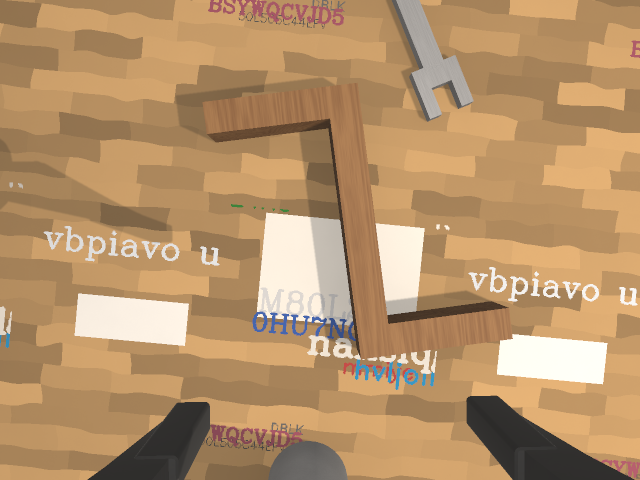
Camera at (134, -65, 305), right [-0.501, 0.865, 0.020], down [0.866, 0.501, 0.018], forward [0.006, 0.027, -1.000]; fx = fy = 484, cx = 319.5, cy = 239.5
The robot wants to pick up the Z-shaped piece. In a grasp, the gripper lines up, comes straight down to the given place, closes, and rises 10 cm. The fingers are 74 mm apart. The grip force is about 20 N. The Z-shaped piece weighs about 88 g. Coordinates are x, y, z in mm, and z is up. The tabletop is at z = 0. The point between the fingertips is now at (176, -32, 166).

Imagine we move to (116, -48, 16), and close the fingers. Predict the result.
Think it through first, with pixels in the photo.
Open fingertips: (289, 220) and (412, 218)
Their height above the table: 16 mm
Way in: clear.
The fingers overlap it by 11 mm from their tips.
Width at the pads: 18 mm
Once gripped, the pads press on it about 5° from head-on.
Weight: about 88 g
Center of mass: (357, 222), 2 mm horizontally from the middle of where it's gripped
The pads can hold that.
Answer: It's held firmly, and lifts cleanly.

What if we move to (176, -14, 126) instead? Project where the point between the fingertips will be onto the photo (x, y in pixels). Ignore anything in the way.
(372, 396)

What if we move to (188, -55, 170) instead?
(247, 416)

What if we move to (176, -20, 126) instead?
(359, 388)

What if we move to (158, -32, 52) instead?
(342, 302)

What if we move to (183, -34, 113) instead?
(315, 375)

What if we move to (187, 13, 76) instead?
(396, 408)

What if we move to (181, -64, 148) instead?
(240, 356)
